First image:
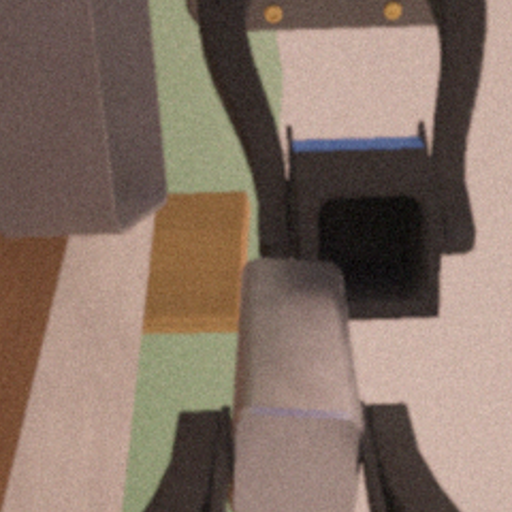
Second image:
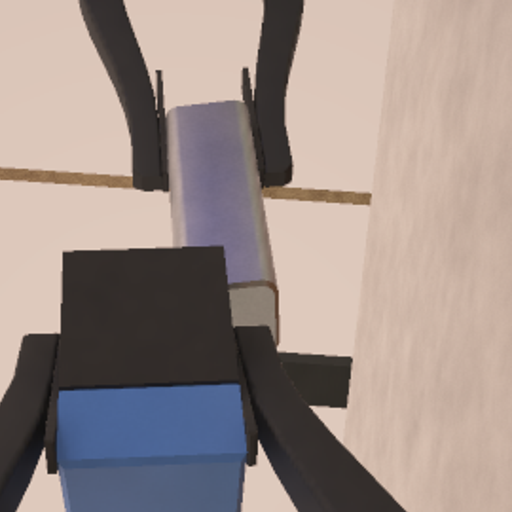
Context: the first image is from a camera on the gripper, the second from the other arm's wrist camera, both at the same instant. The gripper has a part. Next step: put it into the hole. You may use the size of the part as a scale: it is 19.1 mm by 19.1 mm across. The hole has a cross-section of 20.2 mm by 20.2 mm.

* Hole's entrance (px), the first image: x=370, y=251
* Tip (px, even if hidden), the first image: x=290, y=306
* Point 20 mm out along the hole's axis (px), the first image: x=379, y=281
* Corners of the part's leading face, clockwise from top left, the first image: x=246, y=260, x=338, y=265, x=331, y=350, x=243, y=346
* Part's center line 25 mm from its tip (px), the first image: x=291, y=360
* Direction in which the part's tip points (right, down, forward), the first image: [-0.04, -0.55, 0.83]
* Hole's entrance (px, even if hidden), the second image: x=145, y=304
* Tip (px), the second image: x=229, y=324
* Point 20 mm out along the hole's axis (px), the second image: x=142, y=229
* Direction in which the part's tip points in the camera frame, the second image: [0.04, 0.76, -0.65]
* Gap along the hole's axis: 3 mm
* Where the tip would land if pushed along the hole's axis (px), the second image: x=231, y=336
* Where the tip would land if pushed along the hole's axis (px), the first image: x=289, y=301
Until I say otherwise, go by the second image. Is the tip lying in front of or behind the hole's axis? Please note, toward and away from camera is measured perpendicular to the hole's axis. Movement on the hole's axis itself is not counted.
Behind
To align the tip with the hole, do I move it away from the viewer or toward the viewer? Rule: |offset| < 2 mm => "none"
Toward
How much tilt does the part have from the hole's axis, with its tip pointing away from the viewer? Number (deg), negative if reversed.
-4
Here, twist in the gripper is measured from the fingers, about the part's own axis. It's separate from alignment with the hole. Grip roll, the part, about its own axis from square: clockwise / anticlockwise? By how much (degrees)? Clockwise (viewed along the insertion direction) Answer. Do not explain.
6 degrees clockwise
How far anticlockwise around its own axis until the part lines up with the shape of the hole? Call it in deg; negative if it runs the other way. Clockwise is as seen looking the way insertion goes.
6
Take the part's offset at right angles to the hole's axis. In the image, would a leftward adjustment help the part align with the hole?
Yes
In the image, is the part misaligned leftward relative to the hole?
No
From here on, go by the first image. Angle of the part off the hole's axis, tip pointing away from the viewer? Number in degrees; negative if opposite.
-4
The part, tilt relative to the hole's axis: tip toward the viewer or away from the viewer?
Toward
